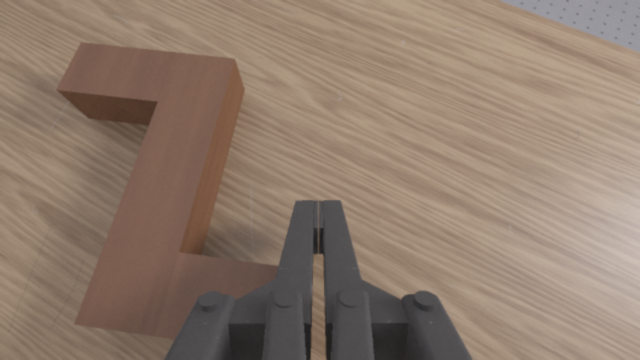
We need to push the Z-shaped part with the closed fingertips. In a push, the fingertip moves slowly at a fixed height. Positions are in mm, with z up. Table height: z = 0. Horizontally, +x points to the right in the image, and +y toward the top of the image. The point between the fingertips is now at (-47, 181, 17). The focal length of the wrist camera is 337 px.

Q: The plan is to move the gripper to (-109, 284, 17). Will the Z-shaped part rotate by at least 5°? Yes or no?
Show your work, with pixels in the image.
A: The push goes from (318, 212) to (188, 6).
In the image, it goes mostly up.
The center of mass is at (178, 180). Projected to the push's height, it's at (172, 174).
The push's line passes right of the center of mass.
Pushing up, right of the center of mass, turns it counterclockwise.
Answer: Yes

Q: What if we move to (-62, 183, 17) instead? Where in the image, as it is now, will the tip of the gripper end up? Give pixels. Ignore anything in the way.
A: (278, 207)
